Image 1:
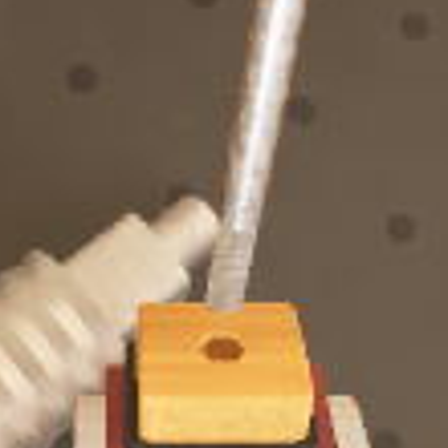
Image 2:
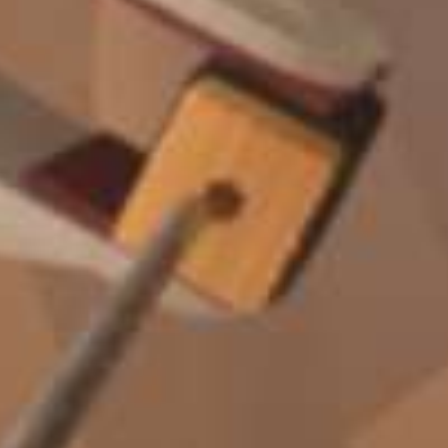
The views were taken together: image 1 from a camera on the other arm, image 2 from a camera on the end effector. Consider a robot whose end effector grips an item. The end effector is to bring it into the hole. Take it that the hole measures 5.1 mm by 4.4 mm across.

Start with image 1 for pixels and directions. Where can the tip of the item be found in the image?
[222, 304]
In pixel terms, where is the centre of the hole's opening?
[221, 347]
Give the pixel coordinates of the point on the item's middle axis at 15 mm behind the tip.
[247, 173]
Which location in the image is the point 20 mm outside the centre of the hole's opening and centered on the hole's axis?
[238, 188]
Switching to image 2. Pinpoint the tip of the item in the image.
[189, 211]
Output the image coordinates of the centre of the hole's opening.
[222, 203]
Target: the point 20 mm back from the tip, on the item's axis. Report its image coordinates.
[133, 299]
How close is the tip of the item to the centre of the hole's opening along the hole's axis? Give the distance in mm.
7.3 mm
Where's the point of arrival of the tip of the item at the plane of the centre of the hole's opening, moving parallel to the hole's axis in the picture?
[209, 189]
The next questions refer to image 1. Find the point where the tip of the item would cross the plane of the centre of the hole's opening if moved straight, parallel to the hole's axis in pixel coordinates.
[217, 357]
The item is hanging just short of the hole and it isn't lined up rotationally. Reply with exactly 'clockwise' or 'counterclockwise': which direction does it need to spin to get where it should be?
clockwise
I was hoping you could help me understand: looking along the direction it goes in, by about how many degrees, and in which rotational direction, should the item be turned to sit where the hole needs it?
23.4° clockwise
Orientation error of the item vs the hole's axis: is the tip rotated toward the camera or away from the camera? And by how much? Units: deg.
Toward, 3.7 degrees
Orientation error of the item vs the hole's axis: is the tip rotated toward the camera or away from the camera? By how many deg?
Toward, 3.7 degrees
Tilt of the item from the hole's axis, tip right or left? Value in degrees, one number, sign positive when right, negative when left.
-4.3
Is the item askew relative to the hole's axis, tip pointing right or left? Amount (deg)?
Left, 4.3 degrees
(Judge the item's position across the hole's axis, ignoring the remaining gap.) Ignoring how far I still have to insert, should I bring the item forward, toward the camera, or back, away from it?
I should bring it back.
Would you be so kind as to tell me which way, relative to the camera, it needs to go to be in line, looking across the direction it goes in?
Away from the camera
